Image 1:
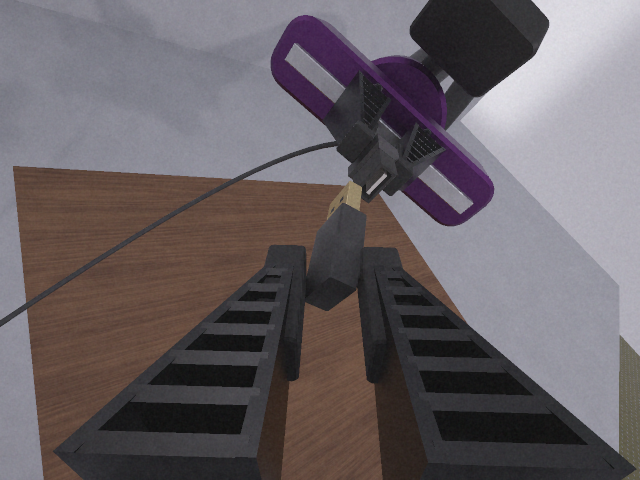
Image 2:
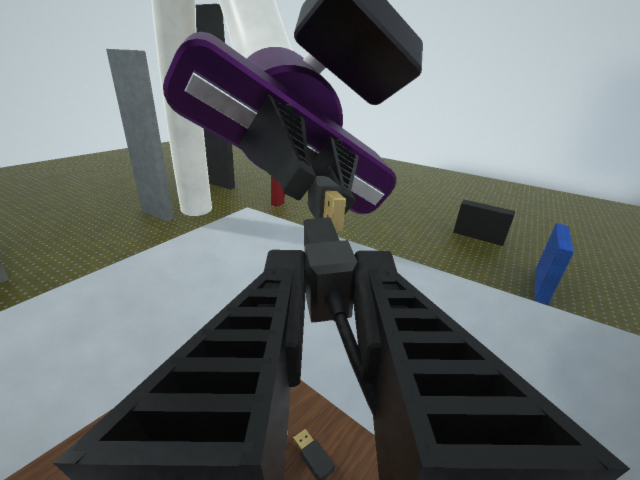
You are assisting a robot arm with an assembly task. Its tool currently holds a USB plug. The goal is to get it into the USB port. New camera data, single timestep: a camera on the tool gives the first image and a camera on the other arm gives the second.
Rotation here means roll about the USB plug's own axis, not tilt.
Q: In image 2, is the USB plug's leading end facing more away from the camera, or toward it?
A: Toward
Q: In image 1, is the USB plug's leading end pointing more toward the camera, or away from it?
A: Away
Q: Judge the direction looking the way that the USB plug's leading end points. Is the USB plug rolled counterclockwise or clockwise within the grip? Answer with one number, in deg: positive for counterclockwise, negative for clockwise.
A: -28
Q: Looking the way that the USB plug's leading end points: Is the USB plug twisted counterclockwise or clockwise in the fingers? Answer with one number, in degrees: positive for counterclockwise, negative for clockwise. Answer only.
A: -28
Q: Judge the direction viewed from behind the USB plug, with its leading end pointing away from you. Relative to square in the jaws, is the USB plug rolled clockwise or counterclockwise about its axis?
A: Clockwise
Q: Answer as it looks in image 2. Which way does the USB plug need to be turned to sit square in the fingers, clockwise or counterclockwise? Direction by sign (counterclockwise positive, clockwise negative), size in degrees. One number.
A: -28
